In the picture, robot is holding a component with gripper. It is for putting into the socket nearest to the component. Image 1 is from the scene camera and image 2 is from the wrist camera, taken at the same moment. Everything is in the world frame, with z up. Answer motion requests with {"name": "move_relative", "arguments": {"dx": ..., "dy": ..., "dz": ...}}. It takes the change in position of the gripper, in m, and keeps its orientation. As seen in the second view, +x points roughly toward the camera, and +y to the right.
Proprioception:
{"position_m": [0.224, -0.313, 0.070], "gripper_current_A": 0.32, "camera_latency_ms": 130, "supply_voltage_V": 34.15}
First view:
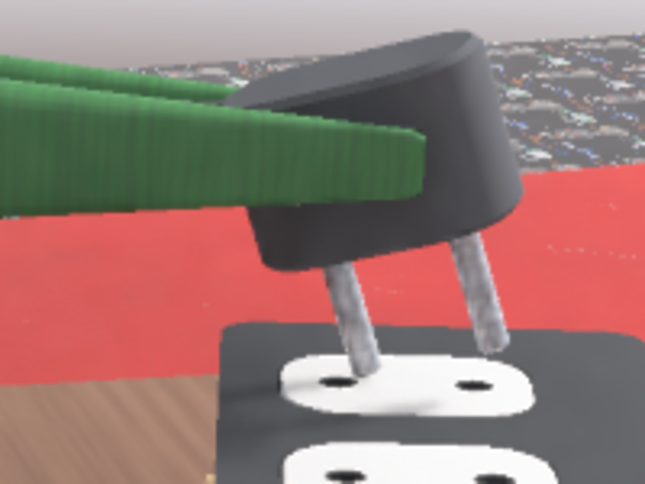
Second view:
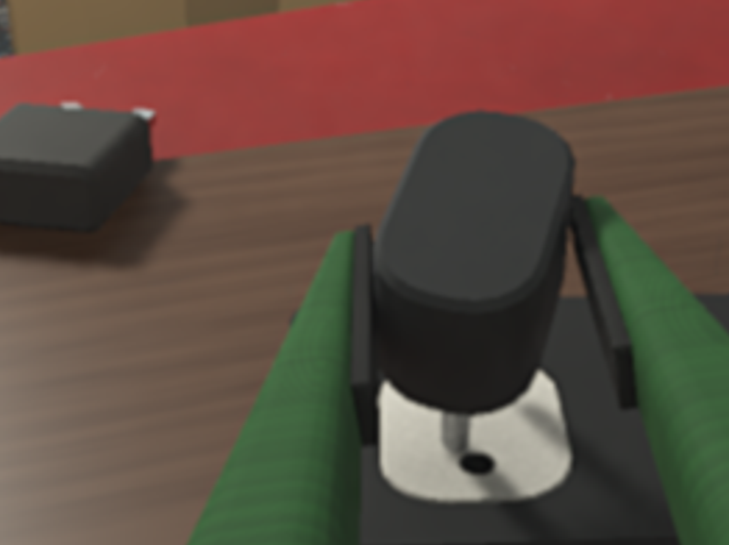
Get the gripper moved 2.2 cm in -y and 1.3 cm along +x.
{"name": "move_relative", "arguments": {"dx": 0.013, "dy": -0.022, "dz": 0.000}}
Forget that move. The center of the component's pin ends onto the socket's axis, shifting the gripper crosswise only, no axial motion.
{"name": "move_relative", "arguments": {"dx": 0.003, "dy": 0.000, "dz": 0.000}}
